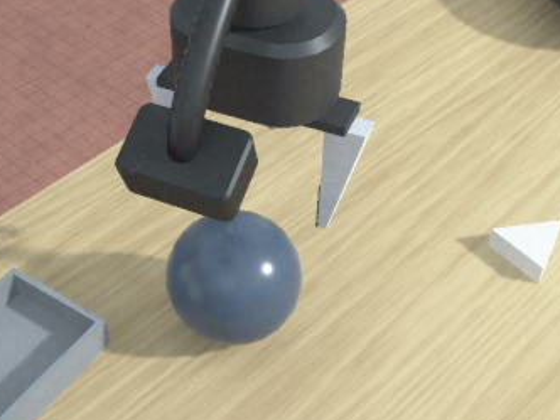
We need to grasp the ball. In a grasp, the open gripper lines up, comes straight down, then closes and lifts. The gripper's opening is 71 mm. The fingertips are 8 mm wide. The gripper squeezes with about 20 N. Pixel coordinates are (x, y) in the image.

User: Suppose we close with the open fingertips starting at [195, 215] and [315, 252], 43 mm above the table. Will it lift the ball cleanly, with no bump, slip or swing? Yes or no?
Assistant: No
